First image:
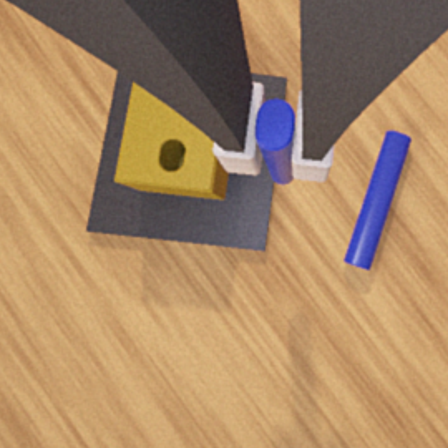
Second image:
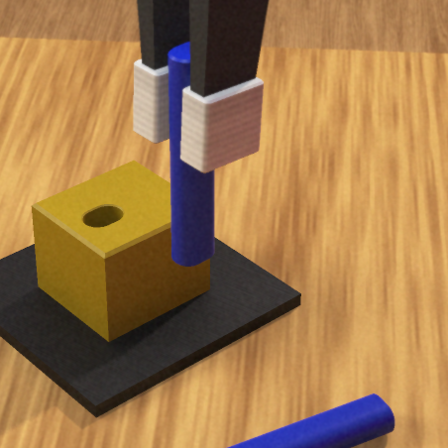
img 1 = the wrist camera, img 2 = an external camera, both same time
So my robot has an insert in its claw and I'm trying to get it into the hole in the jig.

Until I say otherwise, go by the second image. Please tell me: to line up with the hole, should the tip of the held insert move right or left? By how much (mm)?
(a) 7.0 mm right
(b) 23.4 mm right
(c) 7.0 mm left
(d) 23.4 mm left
d

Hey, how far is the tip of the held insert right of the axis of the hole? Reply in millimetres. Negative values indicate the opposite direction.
+23.4

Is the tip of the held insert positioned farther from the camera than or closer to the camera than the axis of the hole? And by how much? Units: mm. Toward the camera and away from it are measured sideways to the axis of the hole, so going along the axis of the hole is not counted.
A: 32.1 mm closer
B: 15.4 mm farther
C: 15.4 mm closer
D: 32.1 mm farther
A
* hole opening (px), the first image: (172, 155)
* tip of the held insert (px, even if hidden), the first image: (284, 167)
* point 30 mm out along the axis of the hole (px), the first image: (144, 135)
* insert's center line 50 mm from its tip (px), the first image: (276, 132)
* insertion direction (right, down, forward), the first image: [-0.07, 0.17, 0.98]
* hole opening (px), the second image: (103, 215)
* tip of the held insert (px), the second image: (193, 255)
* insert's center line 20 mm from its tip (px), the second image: (192, 189)
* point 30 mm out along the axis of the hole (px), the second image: (98, 120)
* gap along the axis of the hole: 8.4 mm
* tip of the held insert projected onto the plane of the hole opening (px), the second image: (193, 282)
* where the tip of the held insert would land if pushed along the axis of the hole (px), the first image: (284, 171)

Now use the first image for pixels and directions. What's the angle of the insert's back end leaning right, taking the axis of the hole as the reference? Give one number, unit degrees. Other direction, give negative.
0
